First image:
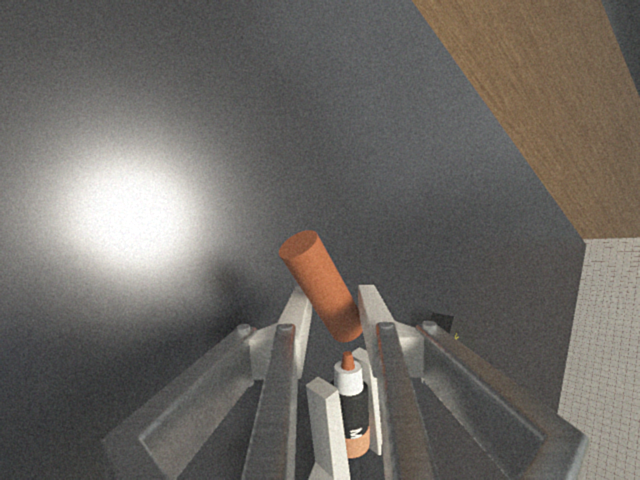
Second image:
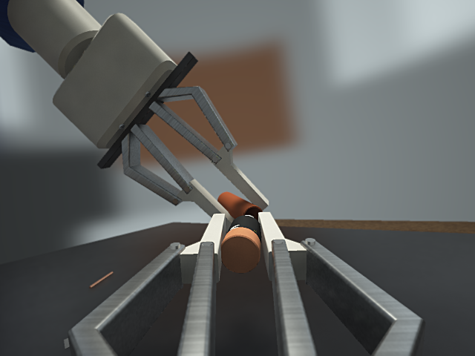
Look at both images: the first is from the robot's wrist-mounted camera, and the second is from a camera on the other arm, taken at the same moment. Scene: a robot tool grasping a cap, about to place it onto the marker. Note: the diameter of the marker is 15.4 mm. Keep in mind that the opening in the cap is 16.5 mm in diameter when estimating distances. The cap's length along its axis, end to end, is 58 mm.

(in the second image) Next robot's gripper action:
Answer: Tilt the cap's rear end 31° right and 9° closer to the camera, pivoting on its leading end. Shift the cap 2.7 mm left and 0.9 mm closer to the camera. Then push it straight on.
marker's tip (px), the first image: (347, 353)
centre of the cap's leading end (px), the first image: (348, 327)
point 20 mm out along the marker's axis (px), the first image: (346, 317)
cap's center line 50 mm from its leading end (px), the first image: (305, 256)
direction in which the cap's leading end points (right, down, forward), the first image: [0.42, 0.76, 0.49]
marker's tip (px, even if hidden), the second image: (248, 220)
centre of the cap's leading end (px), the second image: (253, 217)
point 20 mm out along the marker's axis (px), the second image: (250, 212)
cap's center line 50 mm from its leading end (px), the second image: (228, 202)
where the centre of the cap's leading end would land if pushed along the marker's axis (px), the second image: (251, 223)
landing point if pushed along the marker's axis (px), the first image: (348, 350)
